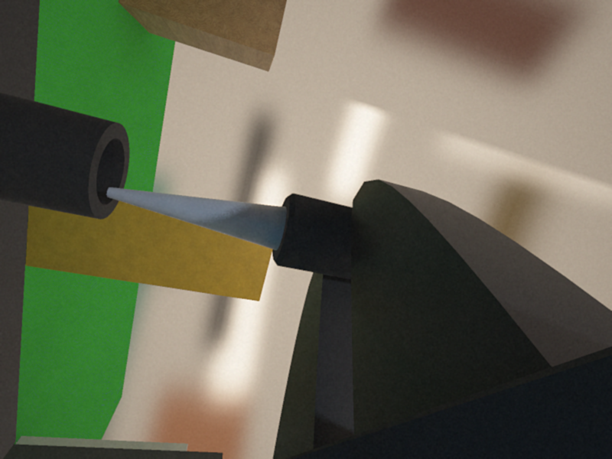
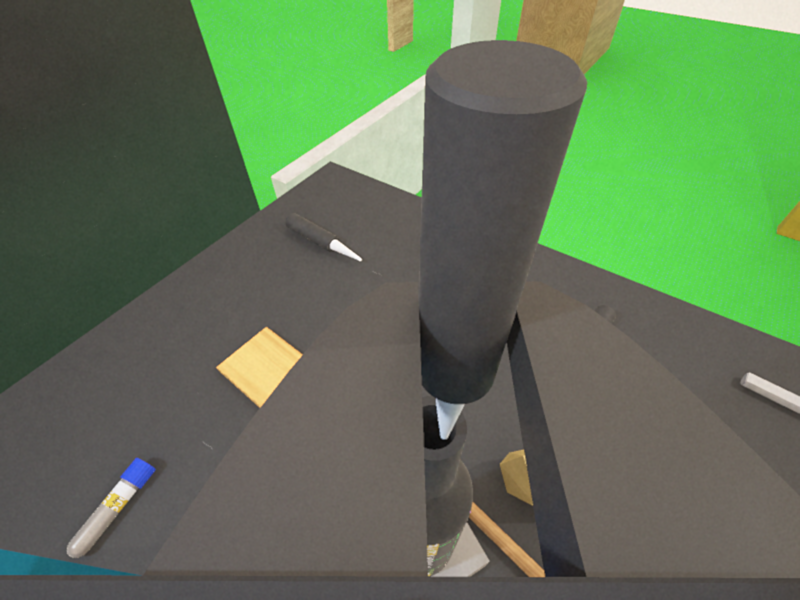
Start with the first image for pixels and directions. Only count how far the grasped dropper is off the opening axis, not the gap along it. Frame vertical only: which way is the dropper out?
Toward the bottom
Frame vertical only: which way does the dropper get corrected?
Toward the top
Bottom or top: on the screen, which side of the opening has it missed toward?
bottom
